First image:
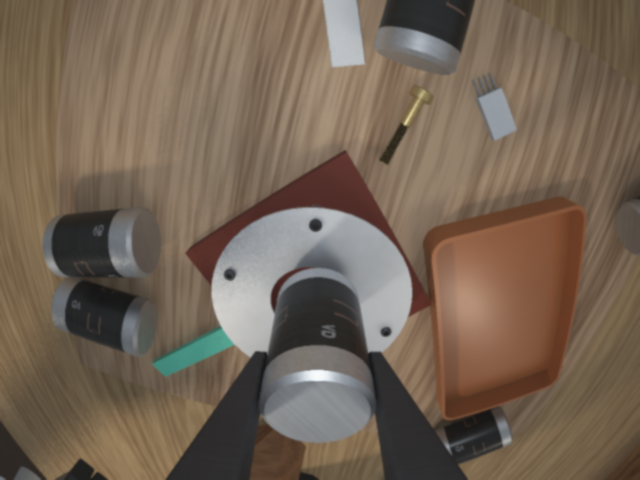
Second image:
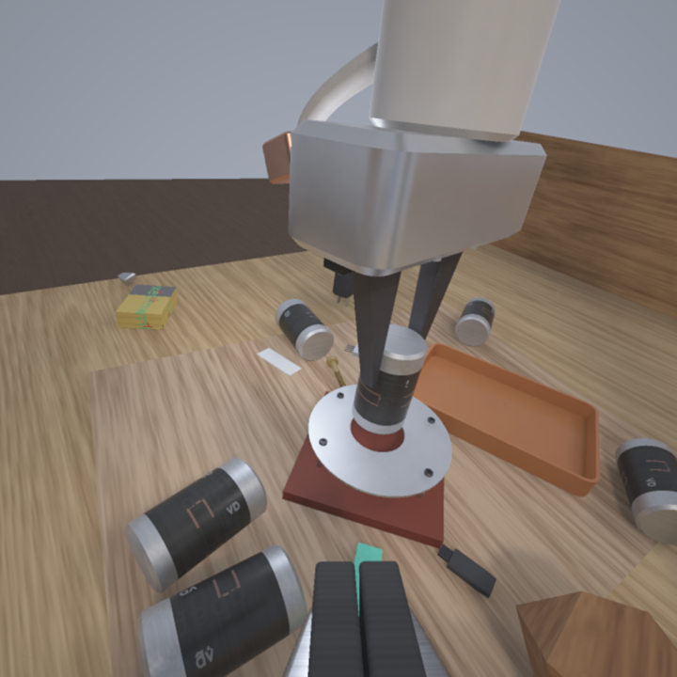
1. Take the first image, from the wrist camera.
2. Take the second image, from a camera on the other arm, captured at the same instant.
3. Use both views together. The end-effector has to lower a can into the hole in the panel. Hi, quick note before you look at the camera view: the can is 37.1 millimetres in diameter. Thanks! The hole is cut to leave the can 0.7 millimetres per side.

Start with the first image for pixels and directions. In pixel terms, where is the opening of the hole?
(309, 301)
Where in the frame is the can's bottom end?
(318, 301)
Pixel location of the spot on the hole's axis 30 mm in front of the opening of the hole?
(307, 342)
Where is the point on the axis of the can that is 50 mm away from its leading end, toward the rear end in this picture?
(317, 381)
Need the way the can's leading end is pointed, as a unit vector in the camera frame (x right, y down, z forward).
[0.00, -0.40, 0.91]
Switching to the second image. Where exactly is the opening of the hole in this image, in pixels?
(377, 429)
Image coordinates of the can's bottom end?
(377, 415)
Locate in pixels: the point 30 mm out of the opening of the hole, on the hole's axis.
(386, 397)
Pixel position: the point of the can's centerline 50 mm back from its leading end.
(393, 358)
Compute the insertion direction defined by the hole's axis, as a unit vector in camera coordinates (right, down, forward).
[-0.13, 0.83, 0.54]
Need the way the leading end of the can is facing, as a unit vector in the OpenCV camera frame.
[-0.13, 0.83, 0.54]
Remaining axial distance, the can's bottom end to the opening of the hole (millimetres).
7 mm
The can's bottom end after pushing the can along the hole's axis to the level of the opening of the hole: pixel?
(375, 422)
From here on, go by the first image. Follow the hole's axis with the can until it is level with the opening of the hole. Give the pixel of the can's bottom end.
(318, 293)
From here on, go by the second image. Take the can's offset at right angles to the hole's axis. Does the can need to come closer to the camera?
Yes.
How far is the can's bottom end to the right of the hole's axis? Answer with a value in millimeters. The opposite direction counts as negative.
-2
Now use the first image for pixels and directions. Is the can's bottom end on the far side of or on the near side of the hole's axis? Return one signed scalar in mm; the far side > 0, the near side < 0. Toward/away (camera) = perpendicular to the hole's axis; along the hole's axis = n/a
-5
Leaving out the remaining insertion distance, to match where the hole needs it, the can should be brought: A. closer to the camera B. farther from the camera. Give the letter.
B
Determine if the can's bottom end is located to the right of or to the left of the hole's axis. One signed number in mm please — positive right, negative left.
+4
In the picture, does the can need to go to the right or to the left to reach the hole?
It needs to go to the left.
